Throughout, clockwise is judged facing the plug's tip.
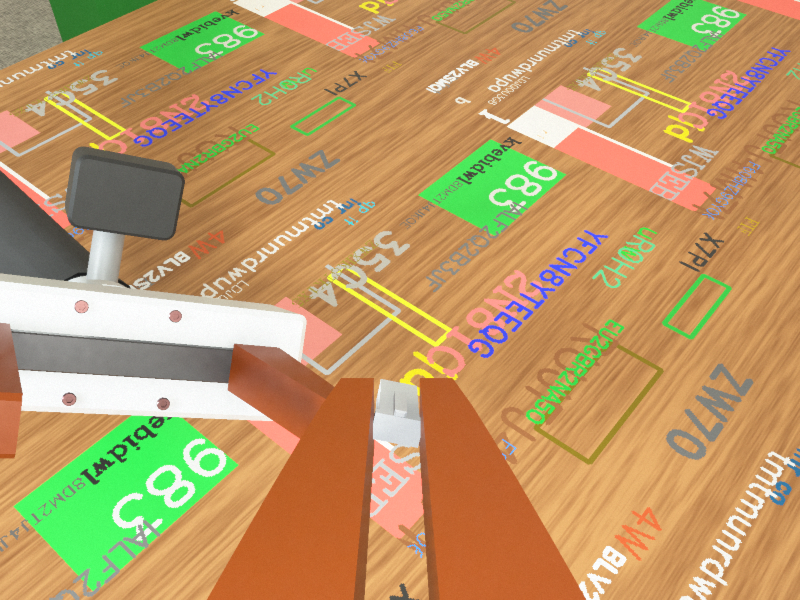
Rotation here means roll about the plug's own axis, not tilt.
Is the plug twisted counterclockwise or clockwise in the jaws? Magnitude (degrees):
12° counterclockwise

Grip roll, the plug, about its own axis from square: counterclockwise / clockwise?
Counterclockwise
